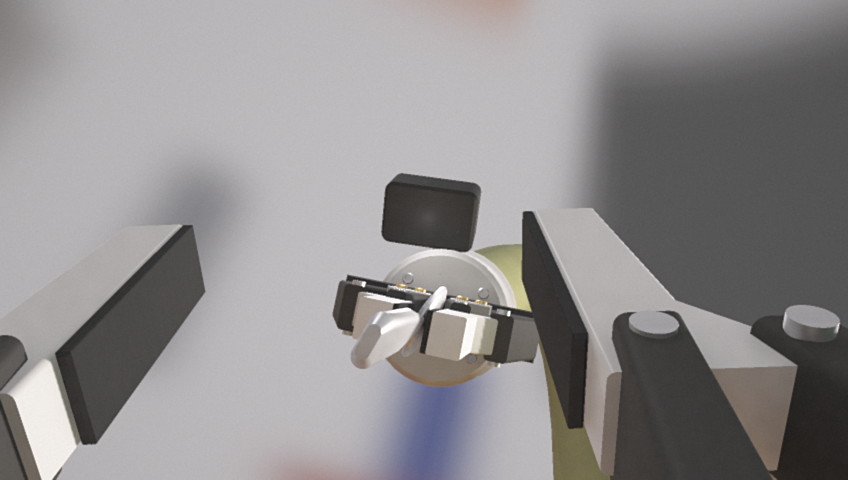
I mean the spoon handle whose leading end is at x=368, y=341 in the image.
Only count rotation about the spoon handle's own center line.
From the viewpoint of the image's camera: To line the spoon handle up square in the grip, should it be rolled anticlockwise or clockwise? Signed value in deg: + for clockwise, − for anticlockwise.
-19.2

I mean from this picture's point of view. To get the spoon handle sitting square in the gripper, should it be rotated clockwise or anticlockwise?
anticlockwise

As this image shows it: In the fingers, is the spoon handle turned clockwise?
yes
